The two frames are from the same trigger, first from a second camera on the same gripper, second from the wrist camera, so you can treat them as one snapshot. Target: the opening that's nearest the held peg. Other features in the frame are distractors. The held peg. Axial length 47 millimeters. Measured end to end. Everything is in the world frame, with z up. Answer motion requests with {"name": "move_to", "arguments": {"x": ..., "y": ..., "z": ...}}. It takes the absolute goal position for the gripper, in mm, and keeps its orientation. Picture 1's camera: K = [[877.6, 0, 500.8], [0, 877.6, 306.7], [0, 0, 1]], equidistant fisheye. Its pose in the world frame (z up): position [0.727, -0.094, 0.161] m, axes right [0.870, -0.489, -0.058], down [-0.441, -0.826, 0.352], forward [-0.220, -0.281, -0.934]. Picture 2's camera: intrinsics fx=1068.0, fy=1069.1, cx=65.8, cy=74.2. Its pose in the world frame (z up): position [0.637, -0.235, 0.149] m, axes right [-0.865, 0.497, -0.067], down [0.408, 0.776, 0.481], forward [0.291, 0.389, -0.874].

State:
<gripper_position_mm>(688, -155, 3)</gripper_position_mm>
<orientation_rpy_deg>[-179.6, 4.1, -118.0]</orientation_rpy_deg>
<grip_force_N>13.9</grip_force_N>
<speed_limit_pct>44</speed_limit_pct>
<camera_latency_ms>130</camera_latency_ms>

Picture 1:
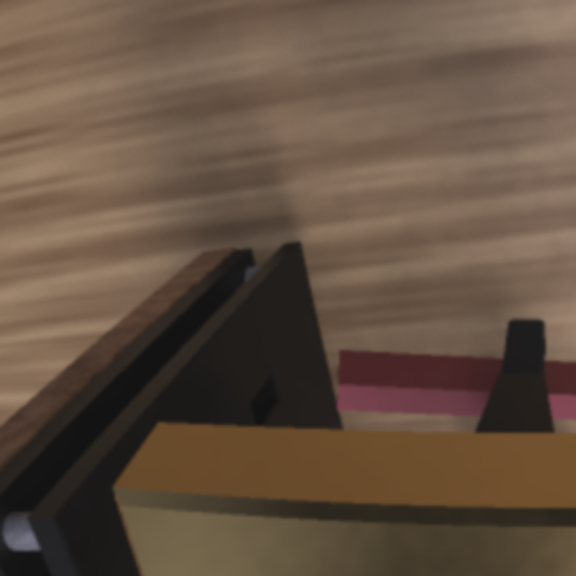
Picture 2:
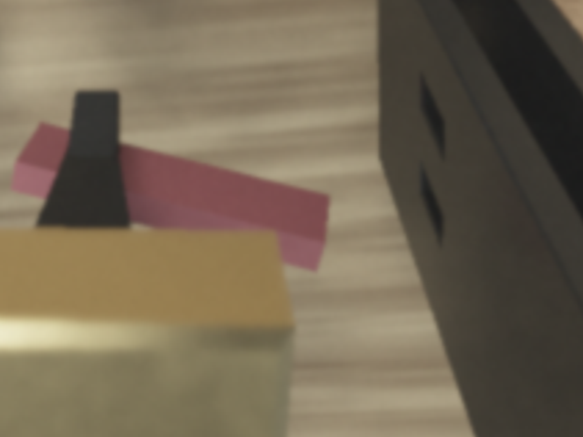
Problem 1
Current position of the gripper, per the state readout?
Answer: (688, -155, 3)
